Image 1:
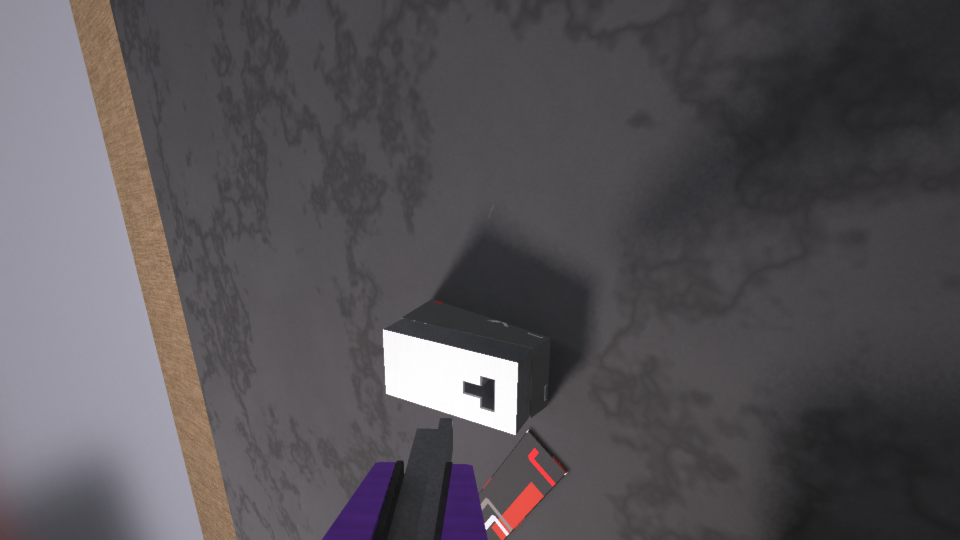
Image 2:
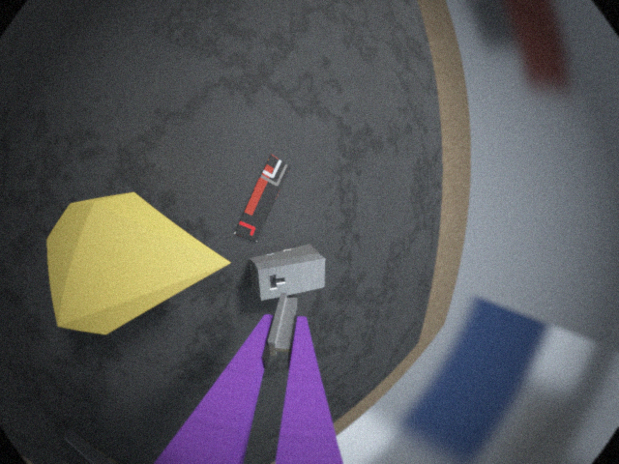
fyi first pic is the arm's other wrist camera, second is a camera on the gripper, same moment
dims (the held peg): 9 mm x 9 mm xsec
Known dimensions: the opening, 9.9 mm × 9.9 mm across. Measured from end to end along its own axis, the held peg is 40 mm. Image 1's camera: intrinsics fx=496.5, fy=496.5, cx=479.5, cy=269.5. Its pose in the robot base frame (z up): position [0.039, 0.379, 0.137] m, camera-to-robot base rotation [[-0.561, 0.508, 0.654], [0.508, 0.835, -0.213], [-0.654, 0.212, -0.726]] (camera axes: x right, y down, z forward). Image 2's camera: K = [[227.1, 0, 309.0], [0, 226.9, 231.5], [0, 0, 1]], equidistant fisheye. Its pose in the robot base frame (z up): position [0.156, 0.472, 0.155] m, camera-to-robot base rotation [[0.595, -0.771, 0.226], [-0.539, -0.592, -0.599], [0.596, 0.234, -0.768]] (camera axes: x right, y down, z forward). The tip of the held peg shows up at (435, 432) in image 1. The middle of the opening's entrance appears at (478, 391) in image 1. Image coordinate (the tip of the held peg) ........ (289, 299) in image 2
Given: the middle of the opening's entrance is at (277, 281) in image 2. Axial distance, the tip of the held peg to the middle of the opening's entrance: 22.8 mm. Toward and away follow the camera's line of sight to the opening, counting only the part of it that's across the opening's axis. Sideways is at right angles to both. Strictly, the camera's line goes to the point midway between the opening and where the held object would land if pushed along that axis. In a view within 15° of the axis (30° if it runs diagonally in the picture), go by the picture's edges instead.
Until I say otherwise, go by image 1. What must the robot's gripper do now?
Swing the held peg's rear end 20° up in the image and 17° away from the camera, pivoting on its leading end. Then guide it straight in.
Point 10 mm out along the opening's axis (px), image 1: (461, 408)
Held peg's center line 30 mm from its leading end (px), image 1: (415, 525)
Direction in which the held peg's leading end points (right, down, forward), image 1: [0.04, -0.29, 0.96]
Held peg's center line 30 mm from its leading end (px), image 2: (282, 334)
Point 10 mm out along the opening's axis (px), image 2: (282, 288)
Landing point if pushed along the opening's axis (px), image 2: (277, 281)
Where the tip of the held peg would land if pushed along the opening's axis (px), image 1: (478, 391)
